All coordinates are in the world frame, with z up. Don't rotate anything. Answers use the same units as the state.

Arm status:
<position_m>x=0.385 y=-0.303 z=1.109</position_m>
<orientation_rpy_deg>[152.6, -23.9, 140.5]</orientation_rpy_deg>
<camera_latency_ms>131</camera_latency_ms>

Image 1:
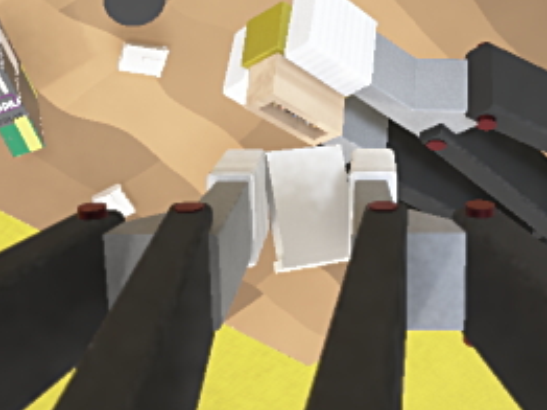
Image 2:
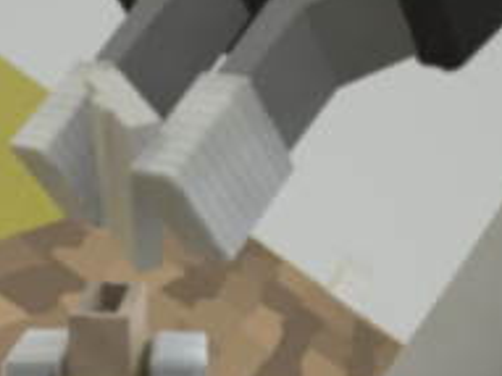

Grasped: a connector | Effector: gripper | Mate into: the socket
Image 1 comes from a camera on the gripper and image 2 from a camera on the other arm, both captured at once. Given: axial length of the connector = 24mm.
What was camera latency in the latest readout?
131 ms
